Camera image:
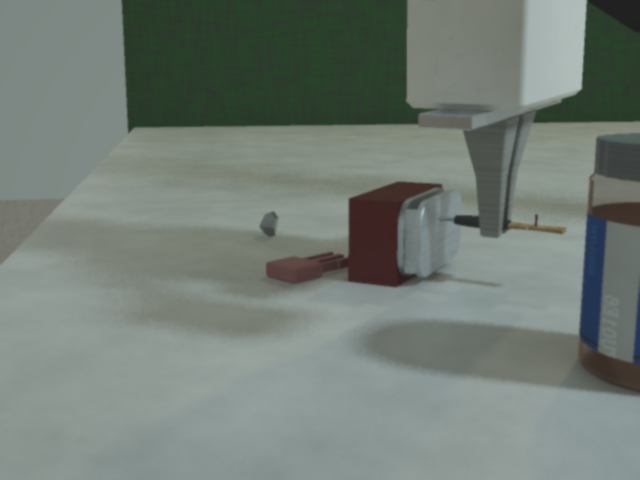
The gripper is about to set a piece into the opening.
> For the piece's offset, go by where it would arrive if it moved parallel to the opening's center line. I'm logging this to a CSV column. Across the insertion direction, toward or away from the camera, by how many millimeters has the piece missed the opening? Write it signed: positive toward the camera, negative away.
4.8
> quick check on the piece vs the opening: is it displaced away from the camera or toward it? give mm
toward the camera, 4.8 mm
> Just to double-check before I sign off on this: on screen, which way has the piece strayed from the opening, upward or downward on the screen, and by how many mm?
Upward, 0.8 mm
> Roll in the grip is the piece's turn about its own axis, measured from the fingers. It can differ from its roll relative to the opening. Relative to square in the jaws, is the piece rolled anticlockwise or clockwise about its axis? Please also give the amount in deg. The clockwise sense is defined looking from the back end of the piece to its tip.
Hard to tell from this view: somewhere between 12° clockwise and 41° anticlockwise. A closer look or another angle would help.
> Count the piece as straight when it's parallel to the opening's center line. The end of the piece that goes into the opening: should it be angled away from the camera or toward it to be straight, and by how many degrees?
Toward the camera, 4°
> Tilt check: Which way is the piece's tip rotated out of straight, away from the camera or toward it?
The tip is rotated 4° away from the camera.
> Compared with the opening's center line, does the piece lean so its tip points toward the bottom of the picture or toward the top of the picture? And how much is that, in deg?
1° up
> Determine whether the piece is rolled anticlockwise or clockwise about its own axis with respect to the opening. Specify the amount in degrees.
Unclear from this view: somewhere between 28° clockwise and 25° anticlockwise. A closer look or another angle would help.
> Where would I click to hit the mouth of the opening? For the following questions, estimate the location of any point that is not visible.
(441, 219)
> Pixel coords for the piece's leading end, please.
(439, 217)
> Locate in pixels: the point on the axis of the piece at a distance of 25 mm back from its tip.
(487, 222)
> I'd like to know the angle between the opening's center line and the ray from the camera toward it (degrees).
73
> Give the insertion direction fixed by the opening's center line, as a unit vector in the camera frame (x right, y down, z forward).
[-0.90, -0.09, 0.43]
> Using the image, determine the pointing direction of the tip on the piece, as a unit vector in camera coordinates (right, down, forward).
[-0.86, -0.11, 0.49]
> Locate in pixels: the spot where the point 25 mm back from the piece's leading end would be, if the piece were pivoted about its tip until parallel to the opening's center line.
(488, 221)
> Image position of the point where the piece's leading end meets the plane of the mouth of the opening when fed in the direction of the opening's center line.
(439, 217)
